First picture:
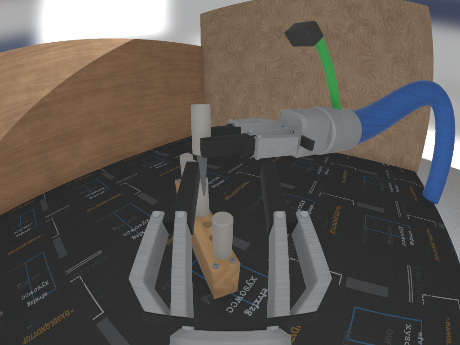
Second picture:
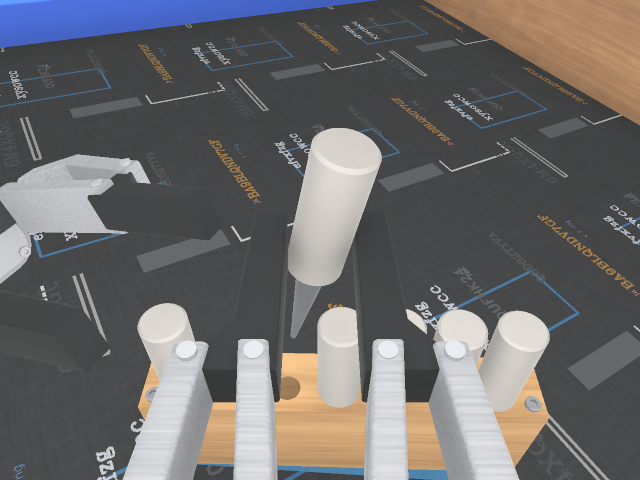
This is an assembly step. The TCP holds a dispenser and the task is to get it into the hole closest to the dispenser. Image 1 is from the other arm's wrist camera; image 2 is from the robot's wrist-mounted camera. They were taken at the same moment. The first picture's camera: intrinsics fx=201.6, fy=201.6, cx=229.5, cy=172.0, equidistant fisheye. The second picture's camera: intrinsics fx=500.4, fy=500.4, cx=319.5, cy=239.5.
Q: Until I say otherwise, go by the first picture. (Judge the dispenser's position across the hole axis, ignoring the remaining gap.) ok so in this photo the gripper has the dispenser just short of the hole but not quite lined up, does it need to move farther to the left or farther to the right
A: farther to the right

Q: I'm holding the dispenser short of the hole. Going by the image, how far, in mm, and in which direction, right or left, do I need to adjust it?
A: 1.9 mm, right

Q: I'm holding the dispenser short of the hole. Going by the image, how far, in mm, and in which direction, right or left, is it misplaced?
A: 1.9 mm, left

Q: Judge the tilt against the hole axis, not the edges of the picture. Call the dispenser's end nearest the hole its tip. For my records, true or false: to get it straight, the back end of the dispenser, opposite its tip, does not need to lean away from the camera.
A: True

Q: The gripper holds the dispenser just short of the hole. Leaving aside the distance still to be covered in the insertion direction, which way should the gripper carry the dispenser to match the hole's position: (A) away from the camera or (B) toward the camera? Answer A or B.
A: B
